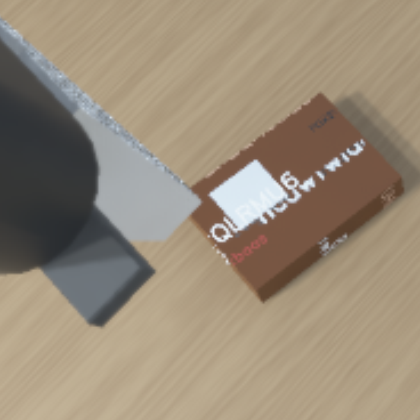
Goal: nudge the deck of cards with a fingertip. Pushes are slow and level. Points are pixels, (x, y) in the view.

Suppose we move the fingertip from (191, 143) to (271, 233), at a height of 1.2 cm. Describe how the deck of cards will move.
It slides, and turns counterclockwise by about 40° (seen from above).
